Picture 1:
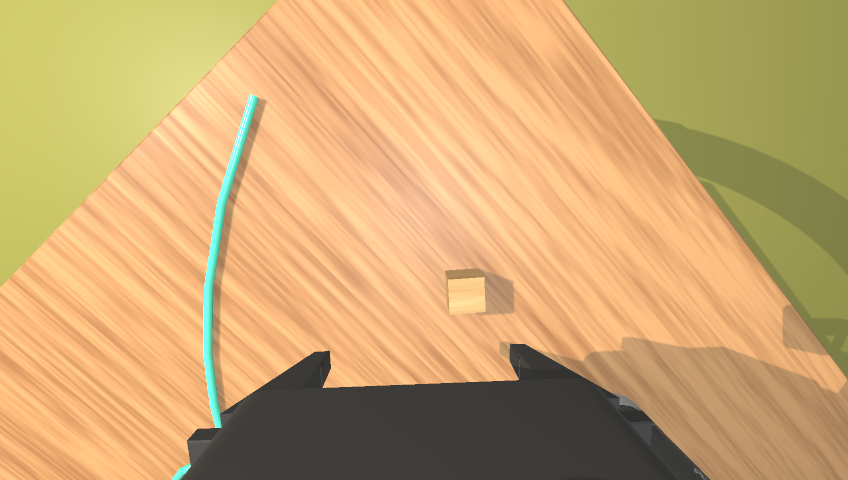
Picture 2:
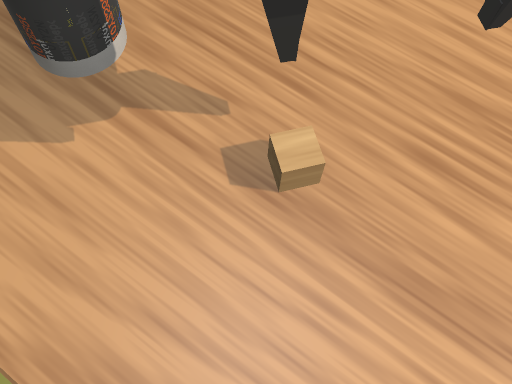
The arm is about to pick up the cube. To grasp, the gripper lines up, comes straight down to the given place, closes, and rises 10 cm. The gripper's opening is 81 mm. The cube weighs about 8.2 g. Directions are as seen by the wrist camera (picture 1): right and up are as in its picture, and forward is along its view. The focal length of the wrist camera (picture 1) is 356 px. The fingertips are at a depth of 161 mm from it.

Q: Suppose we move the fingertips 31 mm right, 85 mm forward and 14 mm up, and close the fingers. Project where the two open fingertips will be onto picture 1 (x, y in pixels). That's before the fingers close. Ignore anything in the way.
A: [407, 297] and [524, 293]

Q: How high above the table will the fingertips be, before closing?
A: 12 mm

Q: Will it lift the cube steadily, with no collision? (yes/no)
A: yes
